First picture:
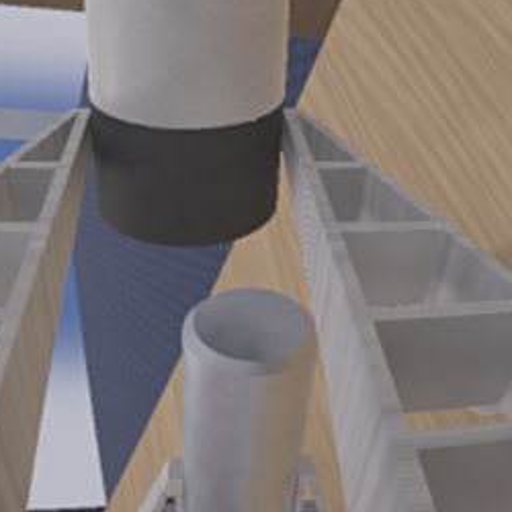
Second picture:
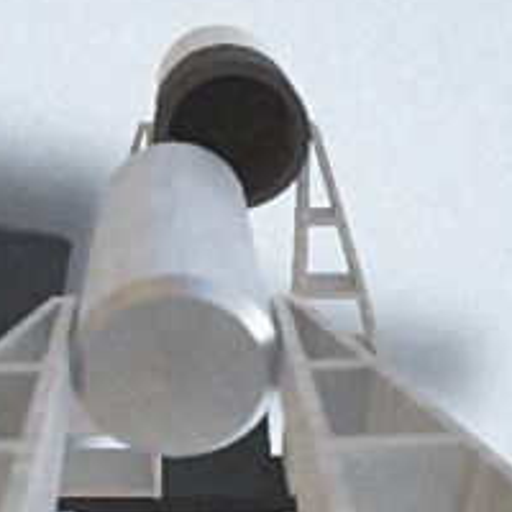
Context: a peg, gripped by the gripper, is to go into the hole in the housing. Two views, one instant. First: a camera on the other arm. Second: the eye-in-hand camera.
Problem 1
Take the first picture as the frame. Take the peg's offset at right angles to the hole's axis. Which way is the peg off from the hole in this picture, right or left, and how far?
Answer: Right, 13.1 mm
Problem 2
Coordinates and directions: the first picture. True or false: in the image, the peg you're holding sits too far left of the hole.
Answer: False
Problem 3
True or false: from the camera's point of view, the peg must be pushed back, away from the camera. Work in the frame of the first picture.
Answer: True
